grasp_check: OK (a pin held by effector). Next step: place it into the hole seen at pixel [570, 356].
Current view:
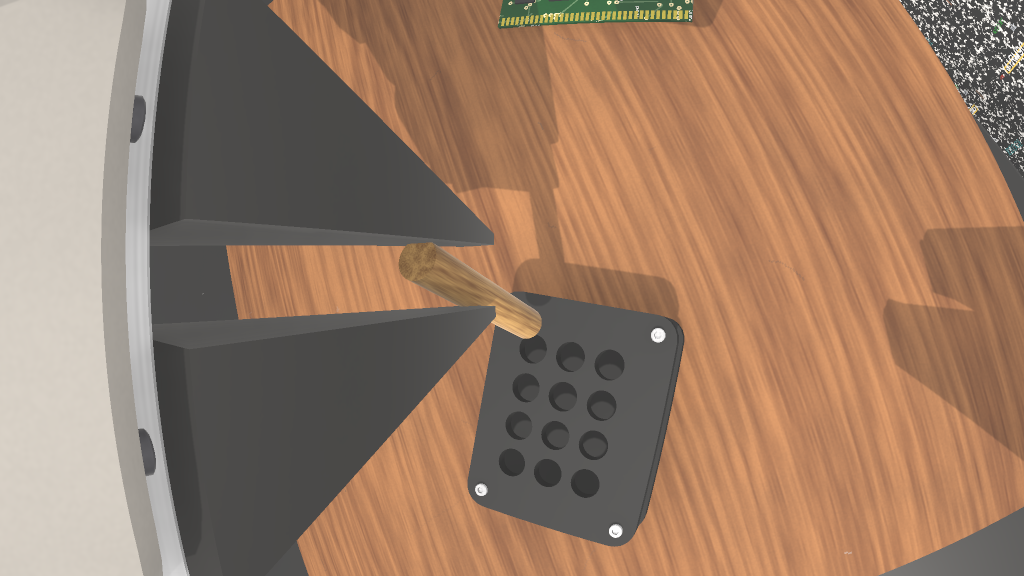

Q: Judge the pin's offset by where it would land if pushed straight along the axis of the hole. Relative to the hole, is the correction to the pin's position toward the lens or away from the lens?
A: Toward the lens
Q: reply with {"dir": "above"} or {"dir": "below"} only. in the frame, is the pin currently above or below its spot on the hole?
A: {"dir": "above"}
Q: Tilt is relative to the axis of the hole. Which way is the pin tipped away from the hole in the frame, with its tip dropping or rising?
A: dropping
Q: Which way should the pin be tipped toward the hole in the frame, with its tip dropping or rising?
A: rising
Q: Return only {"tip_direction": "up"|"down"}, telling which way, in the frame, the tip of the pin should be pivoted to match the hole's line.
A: {"tip_direction": "up"}
